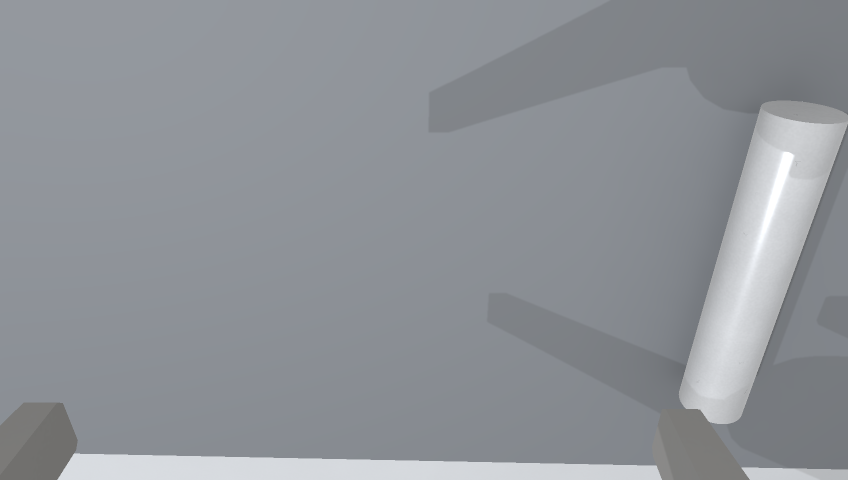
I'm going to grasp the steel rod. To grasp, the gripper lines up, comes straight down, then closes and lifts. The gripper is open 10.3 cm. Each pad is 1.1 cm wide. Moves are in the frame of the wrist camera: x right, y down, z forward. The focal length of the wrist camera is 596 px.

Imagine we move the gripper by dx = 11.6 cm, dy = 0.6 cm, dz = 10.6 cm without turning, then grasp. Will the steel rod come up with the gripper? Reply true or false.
true

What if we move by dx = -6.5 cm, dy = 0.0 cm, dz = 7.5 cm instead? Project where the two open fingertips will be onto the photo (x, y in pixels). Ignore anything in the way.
[3, 346] and [343, 349]

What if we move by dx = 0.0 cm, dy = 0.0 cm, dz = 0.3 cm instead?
[81, 416] and [649, 422]
